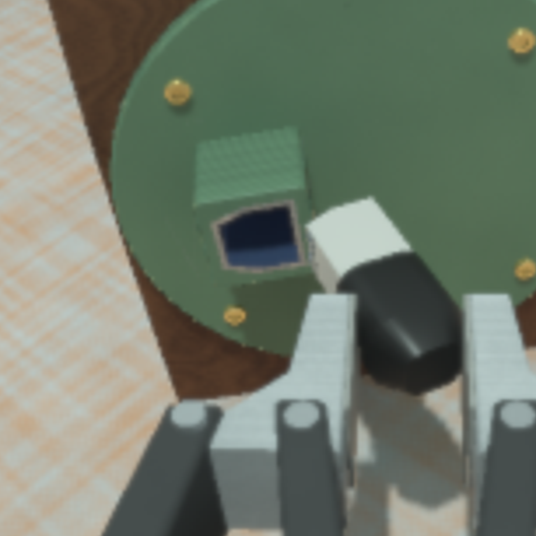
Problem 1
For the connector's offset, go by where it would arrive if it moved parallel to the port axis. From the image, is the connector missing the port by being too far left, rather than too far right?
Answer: No

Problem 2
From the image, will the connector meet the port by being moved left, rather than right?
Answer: Yes

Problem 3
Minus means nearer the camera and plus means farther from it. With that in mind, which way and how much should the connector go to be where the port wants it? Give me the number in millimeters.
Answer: +1.8 mm

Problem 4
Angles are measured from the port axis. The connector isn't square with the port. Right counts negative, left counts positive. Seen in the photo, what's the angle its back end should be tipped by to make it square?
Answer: 18°
